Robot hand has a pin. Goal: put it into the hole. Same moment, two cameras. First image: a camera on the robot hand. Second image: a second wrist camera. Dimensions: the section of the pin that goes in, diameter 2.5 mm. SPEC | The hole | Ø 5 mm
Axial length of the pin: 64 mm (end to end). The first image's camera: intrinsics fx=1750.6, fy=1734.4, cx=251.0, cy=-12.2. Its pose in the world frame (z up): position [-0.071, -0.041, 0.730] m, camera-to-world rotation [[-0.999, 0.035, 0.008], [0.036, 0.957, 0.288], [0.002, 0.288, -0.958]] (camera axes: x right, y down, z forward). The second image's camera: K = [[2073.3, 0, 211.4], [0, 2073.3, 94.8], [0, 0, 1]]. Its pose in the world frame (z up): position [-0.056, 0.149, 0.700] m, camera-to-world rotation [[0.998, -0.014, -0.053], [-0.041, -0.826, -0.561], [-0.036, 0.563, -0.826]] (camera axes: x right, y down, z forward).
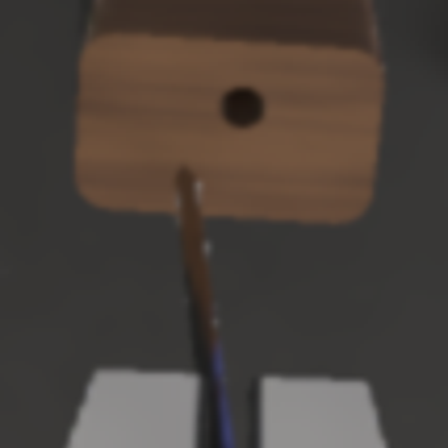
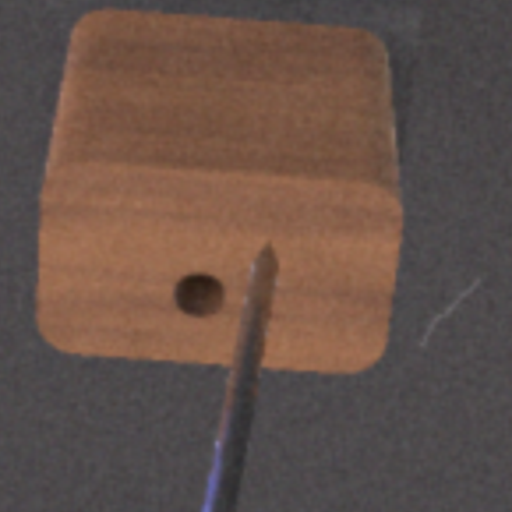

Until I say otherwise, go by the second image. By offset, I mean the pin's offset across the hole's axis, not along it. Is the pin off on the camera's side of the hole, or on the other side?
the camera's side

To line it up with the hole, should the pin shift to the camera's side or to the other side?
the other side

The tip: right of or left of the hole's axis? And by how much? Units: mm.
right, 6 mm

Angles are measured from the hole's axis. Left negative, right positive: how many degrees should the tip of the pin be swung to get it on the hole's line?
-6°

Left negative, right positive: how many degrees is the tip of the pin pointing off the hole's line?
6°
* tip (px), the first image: (183, 165)
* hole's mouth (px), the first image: (242, 107)
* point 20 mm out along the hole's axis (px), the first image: (240, 195)
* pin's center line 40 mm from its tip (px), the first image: (209, 374)
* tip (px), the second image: (269, 243)
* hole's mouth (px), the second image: (199, 295)
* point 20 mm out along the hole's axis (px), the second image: (191, 432)
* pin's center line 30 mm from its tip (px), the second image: (230, 454)
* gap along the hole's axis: 1 mm
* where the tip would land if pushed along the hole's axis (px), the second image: (269, 237)
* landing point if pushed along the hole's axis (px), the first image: (184, 161)
